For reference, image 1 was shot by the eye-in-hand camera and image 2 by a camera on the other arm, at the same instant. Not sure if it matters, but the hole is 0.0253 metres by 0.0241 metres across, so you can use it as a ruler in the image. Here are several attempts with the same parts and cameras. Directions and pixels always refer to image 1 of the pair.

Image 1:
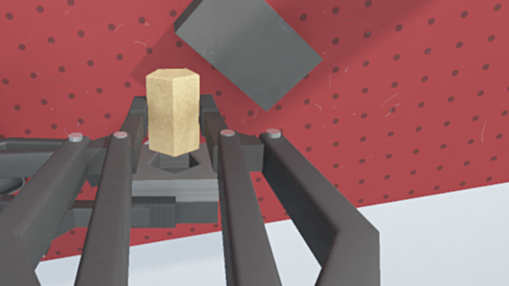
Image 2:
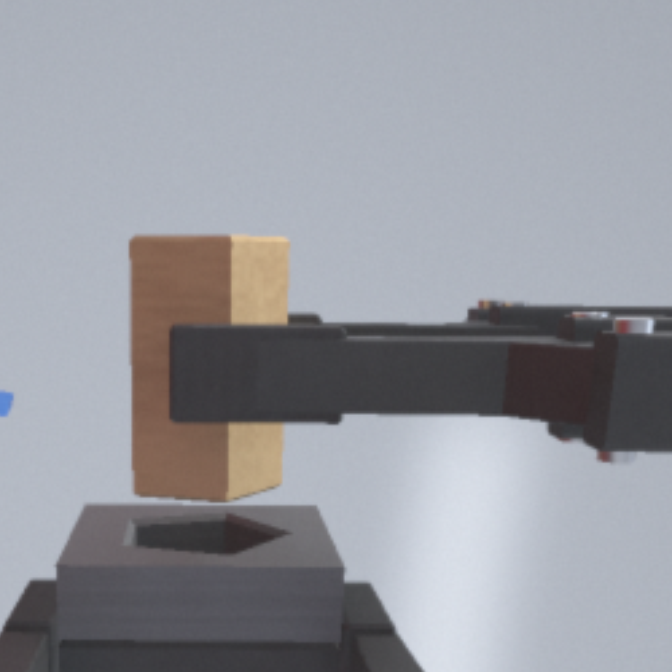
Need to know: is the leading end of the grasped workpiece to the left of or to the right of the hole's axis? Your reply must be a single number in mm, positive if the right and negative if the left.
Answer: 0.0
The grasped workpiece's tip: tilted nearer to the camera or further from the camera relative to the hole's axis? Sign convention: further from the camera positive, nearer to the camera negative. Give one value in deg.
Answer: 0.0
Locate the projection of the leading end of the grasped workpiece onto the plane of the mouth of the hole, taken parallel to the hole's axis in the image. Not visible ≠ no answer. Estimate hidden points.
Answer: (174,159)

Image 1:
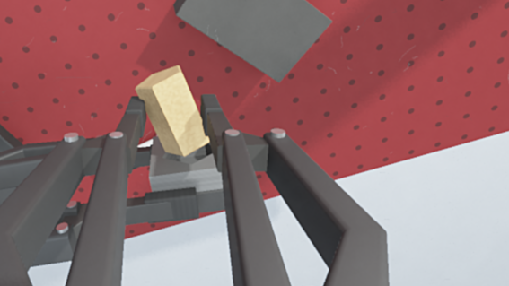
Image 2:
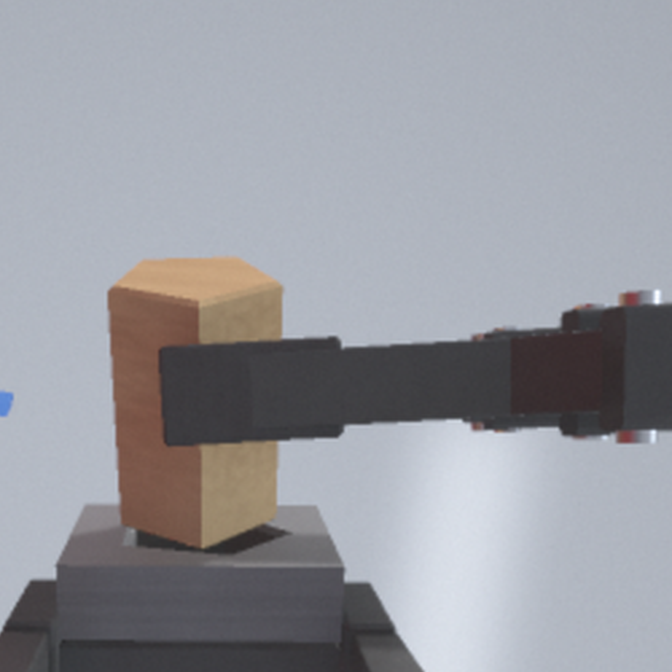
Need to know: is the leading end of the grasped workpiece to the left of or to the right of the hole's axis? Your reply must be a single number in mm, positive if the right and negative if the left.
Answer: 0.2
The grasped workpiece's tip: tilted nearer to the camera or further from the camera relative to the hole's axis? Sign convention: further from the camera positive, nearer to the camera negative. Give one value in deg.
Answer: -1.3
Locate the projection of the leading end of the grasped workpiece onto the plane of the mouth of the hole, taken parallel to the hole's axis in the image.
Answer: (190,148)

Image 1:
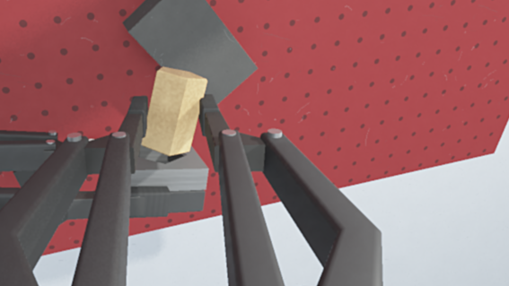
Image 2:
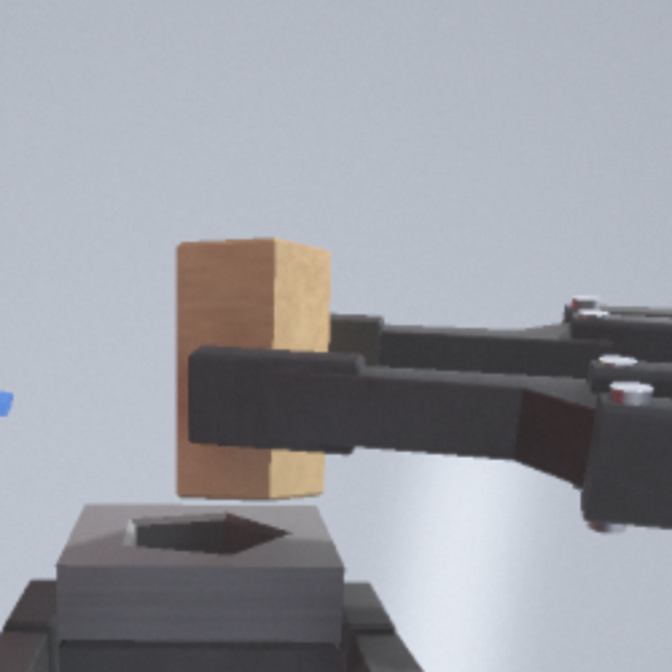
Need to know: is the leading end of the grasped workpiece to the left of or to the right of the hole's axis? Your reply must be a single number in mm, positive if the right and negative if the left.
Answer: 2.2
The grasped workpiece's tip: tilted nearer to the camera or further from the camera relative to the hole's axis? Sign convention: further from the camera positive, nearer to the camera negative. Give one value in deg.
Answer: -1.9
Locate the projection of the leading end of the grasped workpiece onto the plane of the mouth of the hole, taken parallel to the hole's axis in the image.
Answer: (162,157)
